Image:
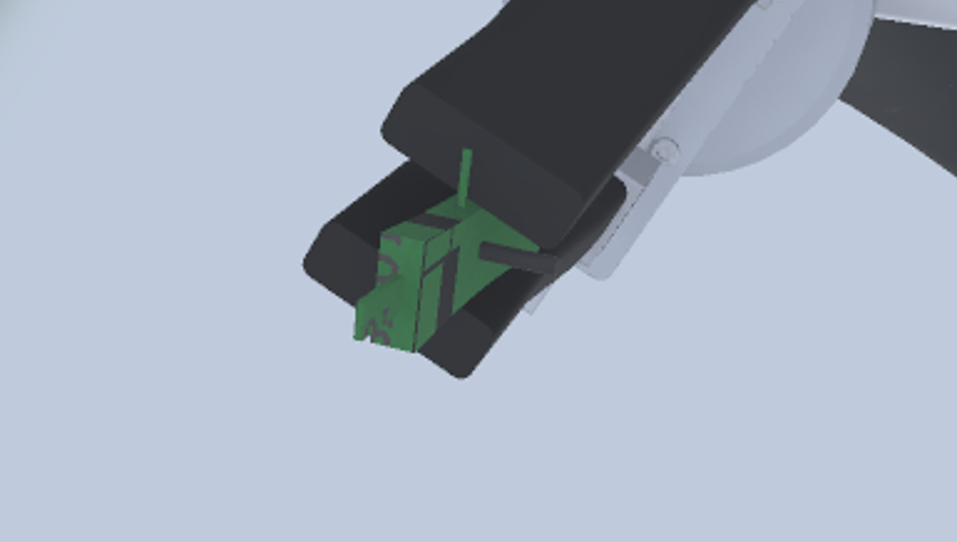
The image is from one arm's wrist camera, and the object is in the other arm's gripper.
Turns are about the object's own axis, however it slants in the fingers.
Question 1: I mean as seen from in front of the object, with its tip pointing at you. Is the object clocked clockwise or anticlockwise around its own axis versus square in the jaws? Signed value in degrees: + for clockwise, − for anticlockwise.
-25
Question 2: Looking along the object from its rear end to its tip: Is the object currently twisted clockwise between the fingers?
Yes
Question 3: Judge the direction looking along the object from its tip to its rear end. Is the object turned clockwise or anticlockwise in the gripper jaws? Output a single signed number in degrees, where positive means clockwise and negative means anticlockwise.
-25
